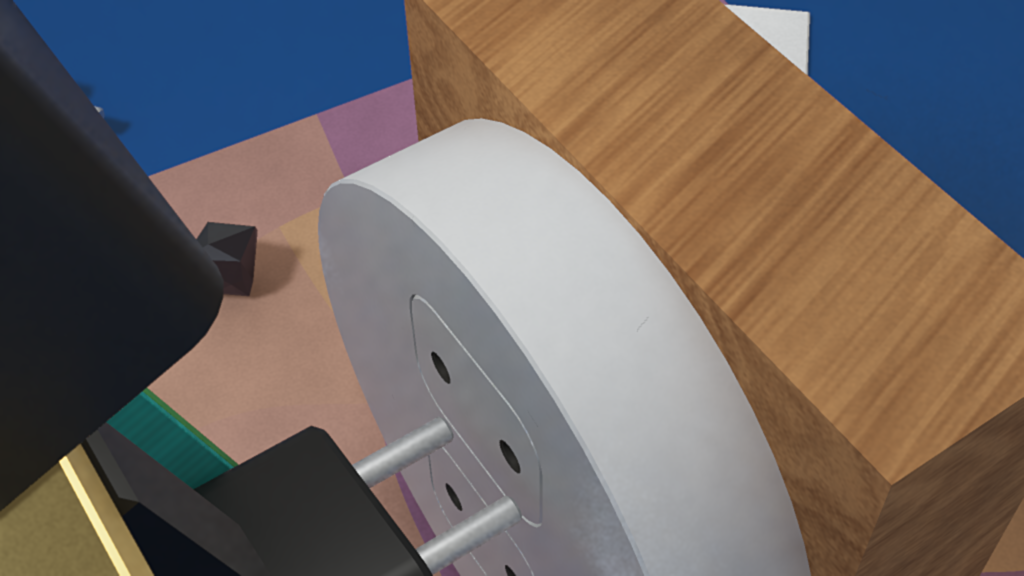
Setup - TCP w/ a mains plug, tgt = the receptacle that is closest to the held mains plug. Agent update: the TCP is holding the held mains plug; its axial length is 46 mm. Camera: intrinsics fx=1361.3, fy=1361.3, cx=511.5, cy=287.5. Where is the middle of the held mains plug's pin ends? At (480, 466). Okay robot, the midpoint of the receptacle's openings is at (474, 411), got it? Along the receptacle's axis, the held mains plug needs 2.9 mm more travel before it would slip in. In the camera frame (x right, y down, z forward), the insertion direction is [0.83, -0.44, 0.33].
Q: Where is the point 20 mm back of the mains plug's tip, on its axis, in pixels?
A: (363, 534)

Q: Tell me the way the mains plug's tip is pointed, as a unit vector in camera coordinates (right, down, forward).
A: [0.83, -0.44, 0.33]

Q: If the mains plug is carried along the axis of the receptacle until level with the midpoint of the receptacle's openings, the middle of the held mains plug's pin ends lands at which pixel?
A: (496, 456)

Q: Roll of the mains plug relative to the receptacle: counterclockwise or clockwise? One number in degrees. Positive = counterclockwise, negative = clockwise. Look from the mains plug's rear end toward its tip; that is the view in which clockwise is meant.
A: +9
